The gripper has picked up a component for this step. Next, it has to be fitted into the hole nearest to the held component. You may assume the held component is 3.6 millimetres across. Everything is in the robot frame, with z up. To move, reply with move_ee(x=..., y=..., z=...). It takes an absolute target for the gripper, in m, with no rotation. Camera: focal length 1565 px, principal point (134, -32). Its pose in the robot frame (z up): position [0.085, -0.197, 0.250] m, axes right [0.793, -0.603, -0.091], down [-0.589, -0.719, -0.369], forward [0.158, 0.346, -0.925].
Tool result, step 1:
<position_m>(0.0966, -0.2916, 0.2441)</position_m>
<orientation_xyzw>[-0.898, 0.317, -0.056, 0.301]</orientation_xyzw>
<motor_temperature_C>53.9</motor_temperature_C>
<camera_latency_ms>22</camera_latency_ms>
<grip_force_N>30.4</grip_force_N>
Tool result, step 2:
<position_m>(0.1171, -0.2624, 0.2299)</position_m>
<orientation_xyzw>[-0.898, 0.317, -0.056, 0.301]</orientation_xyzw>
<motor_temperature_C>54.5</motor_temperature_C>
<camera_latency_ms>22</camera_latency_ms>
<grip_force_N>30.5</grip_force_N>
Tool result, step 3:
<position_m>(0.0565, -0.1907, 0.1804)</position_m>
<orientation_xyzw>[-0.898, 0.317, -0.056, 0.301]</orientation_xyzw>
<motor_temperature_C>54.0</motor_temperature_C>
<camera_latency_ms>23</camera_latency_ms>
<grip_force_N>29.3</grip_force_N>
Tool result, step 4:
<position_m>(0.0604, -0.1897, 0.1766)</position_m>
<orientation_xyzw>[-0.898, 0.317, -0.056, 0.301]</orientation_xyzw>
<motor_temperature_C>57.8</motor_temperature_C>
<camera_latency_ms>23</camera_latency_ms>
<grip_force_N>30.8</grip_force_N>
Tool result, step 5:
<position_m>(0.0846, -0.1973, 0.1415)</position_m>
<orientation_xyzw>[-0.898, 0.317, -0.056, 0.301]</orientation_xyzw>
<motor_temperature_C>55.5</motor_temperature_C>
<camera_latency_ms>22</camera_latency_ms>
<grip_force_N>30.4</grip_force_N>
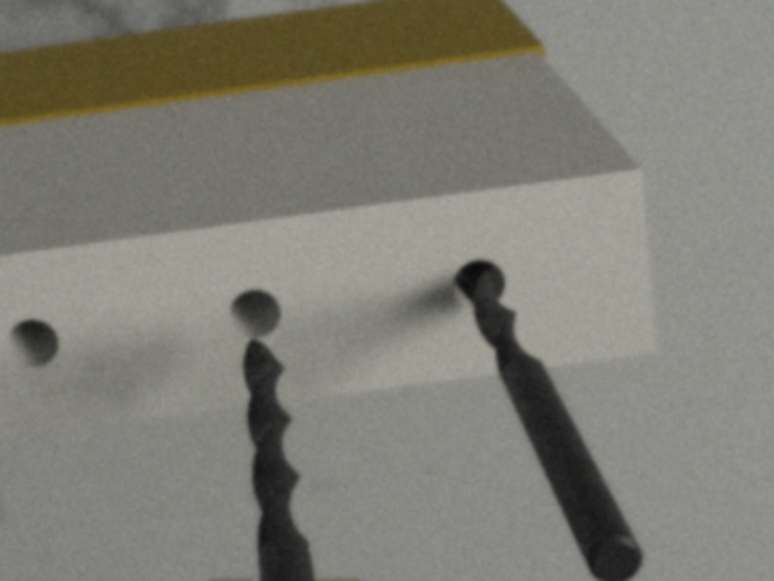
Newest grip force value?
30.4 N
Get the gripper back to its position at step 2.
move_ee(x=0.1171, y=-0.2624, z=0.2299)
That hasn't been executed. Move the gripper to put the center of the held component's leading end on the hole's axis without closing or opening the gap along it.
move_ee(x=0.0844, y=-0.1973, z=0.1414)
